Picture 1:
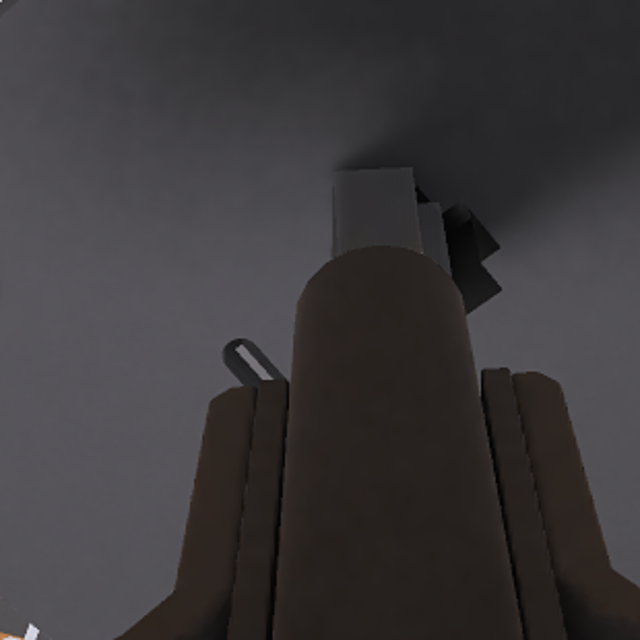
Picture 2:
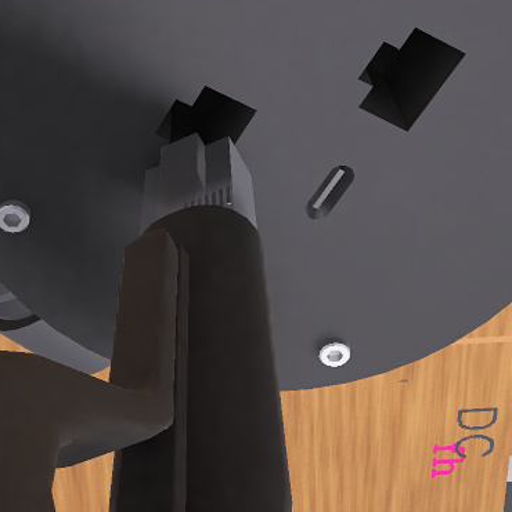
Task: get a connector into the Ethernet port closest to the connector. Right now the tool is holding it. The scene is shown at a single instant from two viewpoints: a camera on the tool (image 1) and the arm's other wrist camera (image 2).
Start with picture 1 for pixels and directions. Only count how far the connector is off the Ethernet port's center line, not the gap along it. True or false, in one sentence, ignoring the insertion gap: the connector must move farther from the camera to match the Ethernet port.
True, it must move farther from the camera.
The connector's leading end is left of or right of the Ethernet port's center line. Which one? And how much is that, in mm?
left, 4.1 mm
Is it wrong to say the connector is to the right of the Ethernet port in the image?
Yes
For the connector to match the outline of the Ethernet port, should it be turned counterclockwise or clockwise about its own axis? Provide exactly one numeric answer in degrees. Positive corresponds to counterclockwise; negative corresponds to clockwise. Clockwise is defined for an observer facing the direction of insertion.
35
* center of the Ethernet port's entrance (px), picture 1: (426, 262)
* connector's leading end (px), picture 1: (375, 231)
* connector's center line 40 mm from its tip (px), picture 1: (394, 592)
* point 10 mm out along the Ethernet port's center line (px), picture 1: (434, 327)
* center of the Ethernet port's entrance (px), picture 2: (206, 136)
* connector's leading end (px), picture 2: (198, 172)
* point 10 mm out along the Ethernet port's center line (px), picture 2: (208, 183)
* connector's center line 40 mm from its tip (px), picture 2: (200, 453)
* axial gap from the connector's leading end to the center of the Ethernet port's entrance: 0.2 mm
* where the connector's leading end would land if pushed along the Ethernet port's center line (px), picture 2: (198, 171)
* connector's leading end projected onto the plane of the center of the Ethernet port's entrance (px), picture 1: (375, 230)
